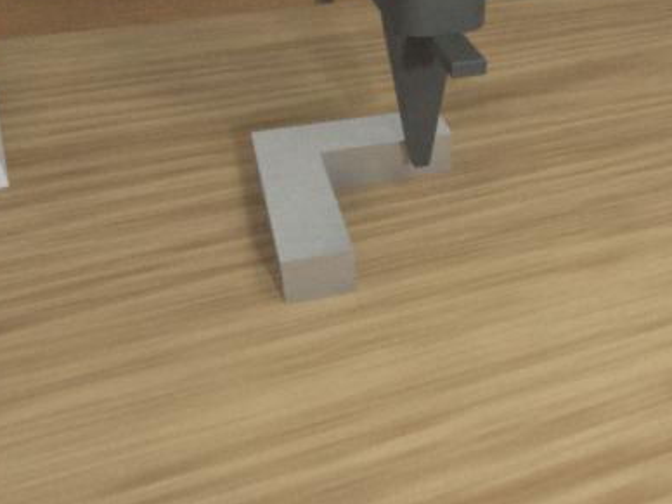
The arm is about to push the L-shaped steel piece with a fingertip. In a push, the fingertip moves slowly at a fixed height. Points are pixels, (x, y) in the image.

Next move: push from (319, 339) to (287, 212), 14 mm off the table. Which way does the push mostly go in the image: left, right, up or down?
up

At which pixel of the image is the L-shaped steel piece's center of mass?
(333, 180)

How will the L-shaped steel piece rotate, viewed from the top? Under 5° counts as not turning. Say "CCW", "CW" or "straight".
CW
